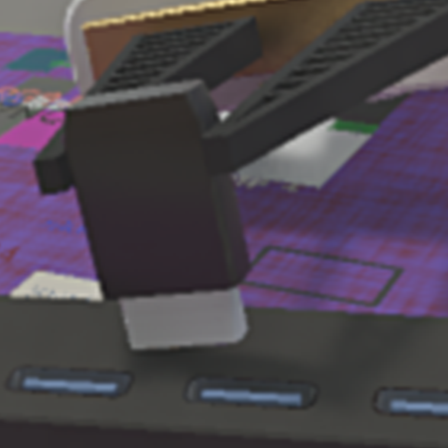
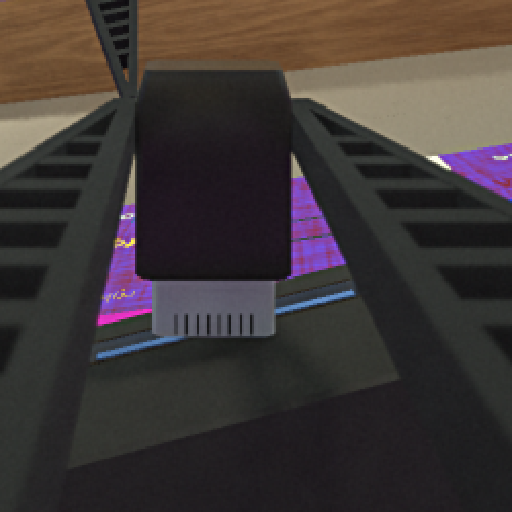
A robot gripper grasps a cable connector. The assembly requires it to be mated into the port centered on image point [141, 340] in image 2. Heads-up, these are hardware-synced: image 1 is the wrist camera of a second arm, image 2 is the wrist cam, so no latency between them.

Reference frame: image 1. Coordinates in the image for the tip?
[189, 339]
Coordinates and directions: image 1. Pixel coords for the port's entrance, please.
[250, 392]
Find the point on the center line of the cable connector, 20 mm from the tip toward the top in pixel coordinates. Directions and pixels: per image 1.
[165, 239]
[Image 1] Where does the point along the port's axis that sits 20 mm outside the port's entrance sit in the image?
[245, 295]
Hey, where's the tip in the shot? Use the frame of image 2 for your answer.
[212, 326]
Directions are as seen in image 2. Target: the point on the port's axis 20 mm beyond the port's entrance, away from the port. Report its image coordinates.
[123, 236]
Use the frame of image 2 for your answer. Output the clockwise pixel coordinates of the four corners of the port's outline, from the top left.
[84, 346], [196, 318], [201, 335], [82, 365]
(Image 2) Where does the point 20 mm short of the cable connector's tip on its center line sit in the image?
[212, 217]
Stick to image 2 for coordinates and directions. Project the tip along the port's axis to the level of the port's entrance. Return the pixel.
[217, 349]
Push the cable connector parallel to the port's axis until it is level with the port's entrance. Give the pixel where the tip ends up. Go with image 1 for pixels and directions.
[190, 357]
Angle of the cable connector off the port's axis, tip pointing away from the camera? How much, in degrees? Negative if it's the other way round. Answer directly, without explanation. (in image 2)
7
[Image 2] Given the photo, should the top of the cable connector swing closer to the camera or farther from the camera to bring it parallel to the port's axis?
farther
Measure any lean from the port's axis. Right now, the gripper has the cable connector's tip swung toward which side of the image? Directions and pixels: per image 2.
Left
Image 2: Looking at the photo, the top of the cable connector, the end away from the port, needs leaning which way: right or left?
left
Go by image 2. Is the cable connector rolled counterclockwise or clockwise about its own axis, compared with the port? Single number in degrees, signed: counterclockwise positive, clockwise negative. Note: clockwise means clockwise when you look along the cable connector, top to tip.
-6
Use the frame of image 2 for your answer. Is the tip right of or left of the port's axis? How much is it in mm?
13.7 mm right
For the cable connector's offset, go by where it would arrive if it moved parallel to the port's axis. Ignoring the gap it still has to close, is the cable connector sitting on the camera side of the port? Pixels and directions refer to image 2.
Yes
